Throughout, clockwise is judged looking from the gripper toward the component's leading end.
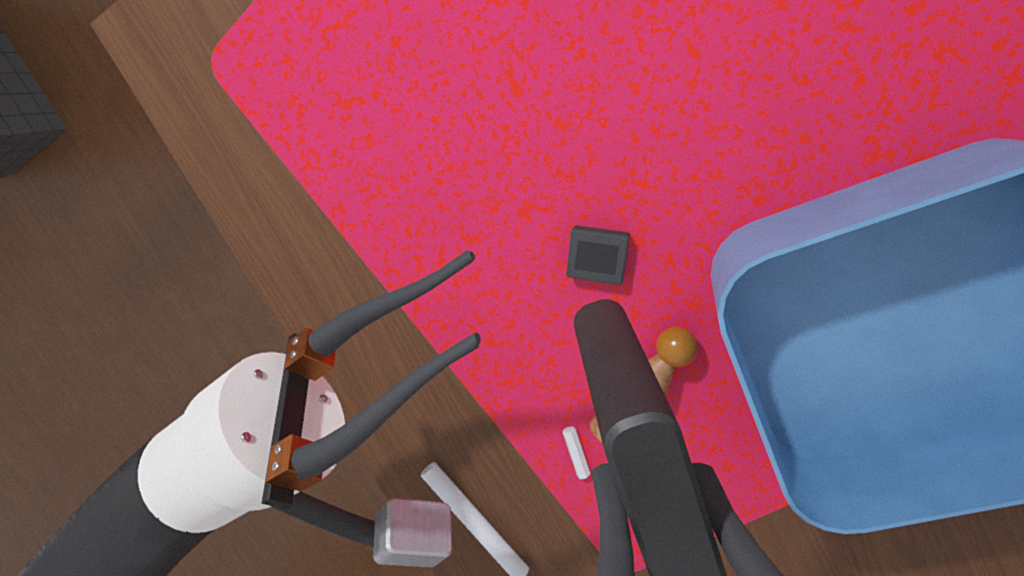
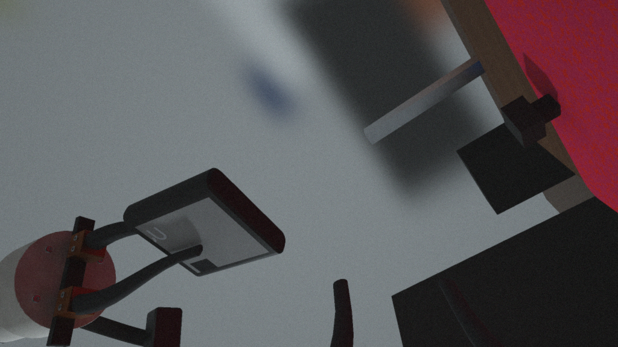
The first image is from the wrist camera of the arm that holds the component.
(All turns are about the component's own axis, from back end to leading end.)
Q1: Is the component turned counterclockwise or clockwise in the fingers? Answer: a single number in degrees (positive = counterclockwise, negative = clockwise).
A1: 19
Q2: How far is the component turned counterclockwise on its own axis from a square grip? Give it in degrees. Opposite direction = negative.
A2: 19
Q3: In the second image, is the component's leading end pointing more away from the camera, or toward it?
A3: toward
